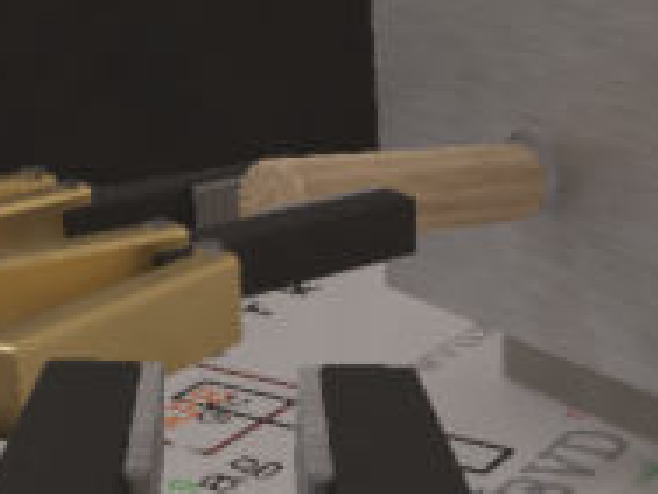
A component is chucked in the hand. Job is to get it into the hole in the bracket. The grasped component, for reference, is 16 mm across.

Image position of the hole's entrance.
[529, 172]
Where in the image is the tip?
[516, 182]
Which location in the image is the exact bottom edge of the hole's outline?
[539, 213]
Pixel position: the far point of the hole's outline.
[503, 178]
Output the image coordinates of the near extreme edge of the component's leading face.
[543, 176]
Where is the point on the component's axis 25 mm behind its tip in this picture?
[444, 189]
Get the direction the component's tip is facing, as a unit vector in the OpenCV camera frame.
[0.68, -0.11, 0.72]
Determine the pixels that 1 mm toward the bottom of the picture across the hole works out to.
4.8
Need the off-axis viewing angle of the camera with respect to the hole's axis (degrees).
50
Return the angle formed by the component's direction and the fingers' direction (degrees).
17
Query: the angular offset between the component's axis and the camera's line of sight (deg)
35
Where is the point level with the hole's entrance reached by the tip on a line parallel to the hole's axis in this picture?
[531, 178]
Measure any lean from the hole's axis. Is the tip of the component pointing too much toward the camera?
No
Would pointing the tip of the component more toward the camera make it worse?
No
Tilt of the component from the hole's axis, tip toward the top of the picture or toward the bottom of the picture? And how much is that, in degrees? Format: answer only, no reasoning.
5° down
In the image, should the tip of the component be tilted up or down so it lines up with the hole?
up
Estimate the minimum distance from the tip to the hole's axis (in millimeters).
1.4
